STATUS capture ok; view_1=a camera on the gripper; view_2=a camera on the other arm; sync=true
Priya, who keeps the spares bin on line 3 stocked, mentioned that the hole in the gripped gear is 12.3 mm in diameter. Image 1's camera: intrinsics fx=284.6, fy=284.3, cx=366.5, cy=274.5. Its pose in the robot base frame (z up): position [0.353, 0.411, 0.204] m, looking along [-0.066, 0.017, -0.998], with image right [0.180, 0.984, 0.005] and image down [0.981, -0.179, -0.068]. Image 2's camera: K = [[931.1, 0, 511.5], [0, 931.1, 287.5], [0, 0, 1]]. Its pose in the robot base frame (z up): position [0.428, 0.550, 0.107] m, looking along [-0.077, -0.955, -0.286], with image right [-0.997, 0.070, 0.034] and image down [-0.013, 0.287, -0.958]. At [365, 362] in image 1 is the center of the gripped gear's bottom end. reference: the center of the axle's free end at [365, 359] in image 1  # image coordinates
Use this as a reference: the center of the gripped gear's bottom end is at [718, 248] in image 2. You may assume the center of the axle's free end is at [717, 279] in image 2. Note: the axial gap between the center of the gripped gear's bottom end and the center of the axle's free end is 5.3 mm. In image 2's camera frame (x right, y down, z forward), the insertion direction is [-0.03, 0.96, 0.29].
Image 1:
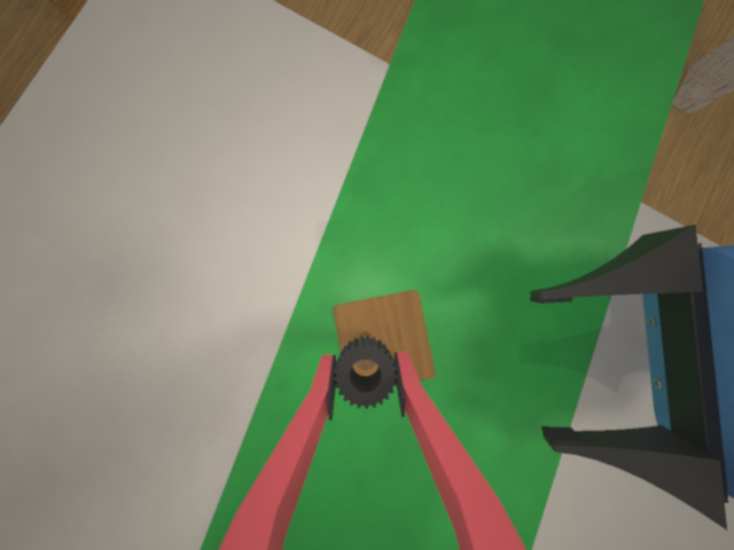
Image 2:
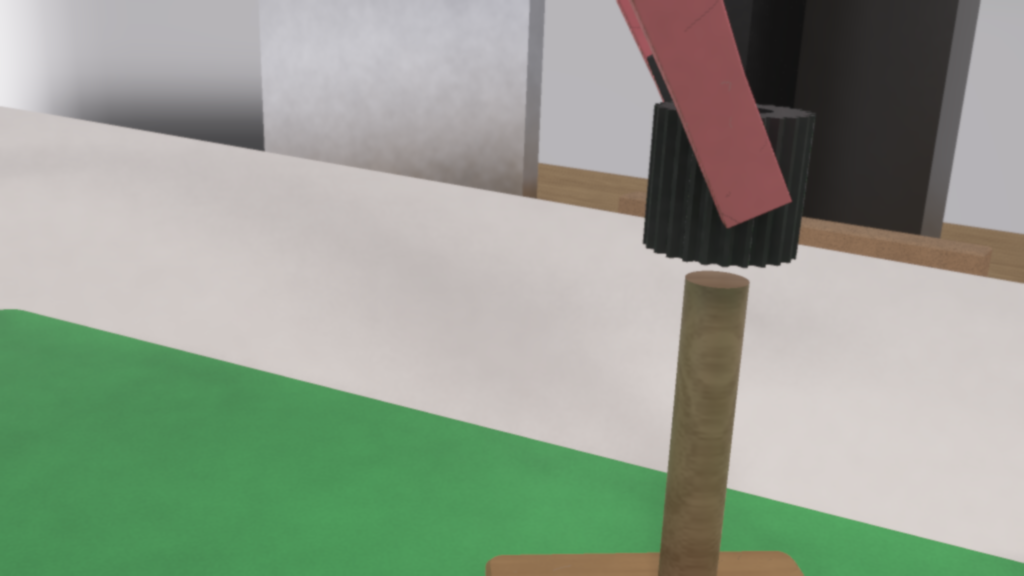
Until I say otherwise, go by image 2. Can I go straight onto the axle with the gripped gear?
Yes. It's lined up and straight, so guide it straight on.
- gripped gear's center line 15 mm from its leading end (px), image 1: [365, 370]
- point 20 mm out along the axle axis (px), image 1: [365, 370]
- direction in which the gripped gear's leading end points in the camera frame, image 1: [0.00, 0.08, 1.00]
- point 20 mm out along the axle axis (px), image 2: [729, 157]
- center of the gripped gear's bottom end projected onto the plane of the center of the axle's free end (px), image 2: [715, 279]
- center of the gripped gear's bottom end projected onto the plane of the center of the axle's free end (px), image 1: [365, 359]
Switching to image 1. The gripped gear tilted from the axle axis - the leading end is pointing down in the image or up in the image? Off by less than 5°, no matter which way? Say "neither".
neither
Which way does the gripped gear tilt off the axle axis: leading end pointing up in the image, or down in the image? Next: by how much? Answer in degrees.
0°
